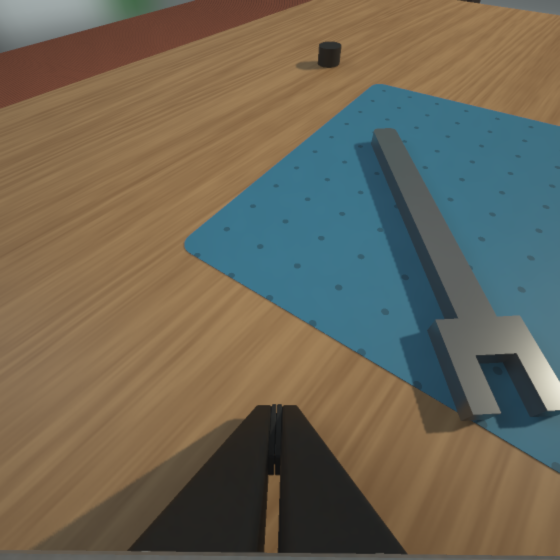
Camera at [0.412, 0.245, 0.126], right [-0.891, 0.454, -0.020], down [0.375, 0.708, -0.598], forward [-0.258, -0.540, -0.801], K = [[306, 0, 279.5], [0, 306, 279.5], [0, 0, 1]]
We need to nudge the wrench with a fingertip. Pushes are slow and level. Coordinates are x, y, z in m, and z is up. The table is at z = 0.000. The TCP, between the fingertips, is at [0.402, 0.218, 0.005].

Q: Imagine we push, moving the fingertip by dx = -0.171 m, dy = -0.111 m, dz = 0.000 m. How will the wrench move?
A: It slides, and turns clockwise by about 15° (seen from above).

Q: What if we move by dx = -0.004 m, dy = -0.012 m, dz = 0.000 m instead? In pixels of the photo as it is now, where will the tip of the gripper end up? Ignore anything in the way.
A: [271, 378]

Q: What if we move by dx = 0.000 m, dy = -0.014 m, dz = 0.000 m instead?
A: [260, 378]
